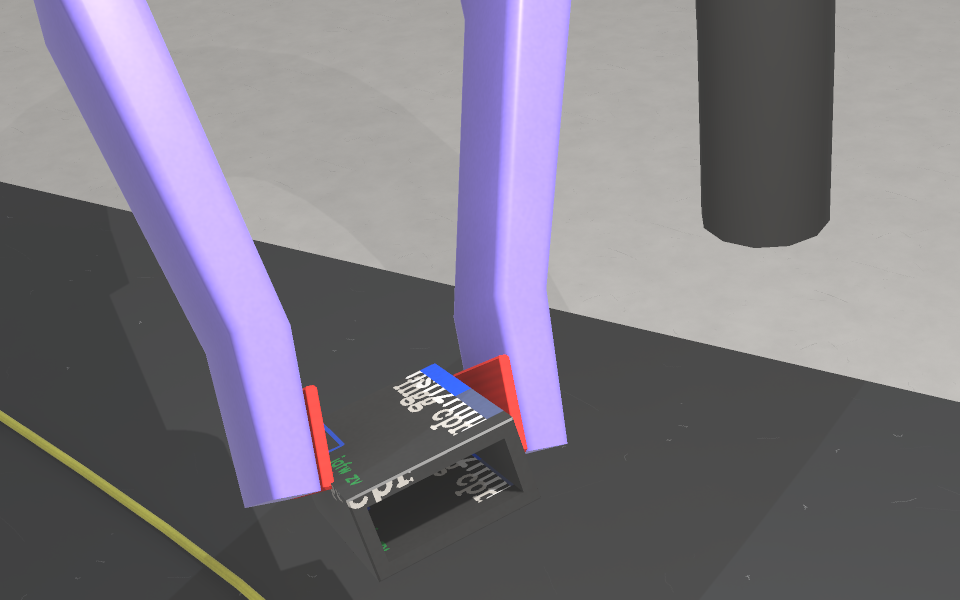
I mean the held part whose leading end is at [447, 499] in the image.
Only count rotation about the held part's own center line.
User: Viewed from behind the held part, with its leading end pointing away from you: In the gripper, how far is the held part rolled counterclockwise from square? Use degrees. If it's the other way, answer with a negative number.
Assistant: -17
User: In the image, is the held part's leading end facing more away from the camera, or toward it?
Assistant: Toward
